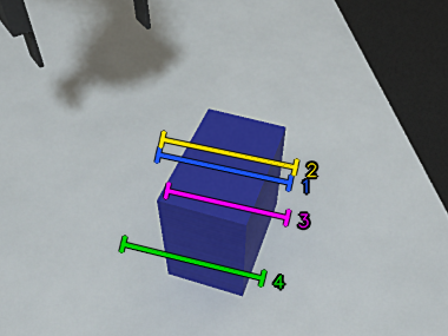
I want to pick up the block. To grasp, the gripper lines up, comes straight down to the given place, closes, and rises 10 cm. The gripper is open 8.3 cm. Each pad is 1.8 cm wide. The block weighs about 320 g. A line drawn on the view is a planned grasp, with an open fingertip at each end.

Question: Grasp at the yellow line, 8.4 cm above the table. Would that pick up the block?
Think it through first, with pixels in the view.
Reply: Open fingertips: [162, 139] and [295, 167]
Way in: clear.
Between the pads: nothing. They close 0.5 cm short of it.
Answer: No
